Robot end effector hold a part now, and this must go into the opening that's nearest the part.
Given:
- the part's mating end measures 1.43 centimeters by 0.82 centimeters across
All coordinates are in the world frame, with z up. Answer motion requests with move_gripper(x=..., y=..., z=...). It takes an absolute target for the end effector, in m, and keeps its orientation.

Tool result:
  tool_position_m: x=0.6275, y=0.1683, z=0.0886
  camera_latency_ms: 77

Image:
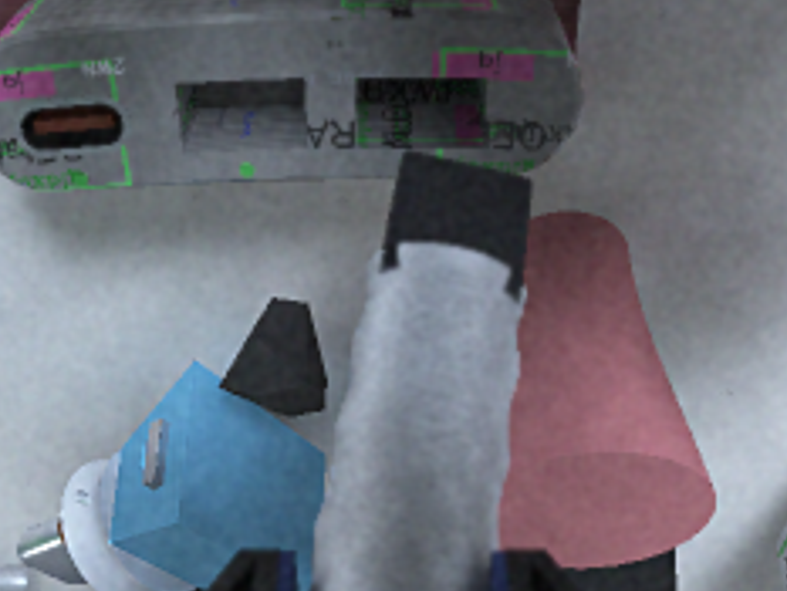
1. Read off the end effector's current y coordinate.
0.1683 m

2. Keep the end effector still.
move_gripper(x=0.6275, y=0.1683, z=0.0886)
